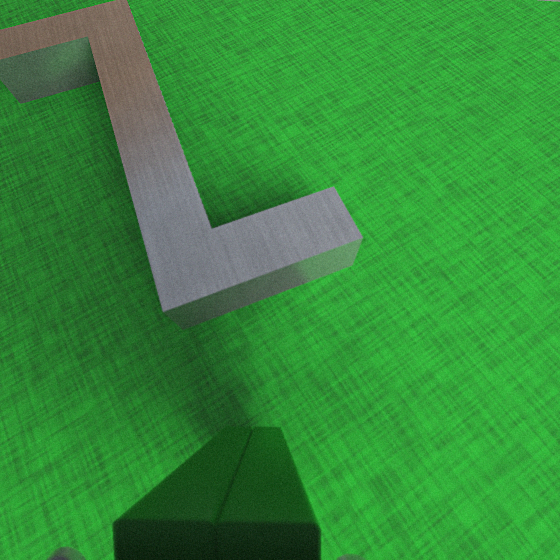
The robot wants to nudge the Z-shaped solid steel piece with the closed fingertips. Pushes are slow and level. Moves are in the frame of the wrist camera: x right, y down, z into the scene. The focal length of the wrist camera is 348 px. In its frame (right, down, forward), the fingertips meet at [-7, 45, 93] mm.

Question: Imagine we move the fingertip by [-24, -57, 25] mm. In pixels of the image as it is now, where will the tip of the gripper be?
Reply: [189, 246]

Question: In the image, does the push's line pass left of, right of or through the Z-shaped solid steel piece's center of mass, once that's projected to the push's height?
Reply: Through it

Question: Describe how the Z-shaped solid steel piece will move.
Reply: It slides along with almost no turn.
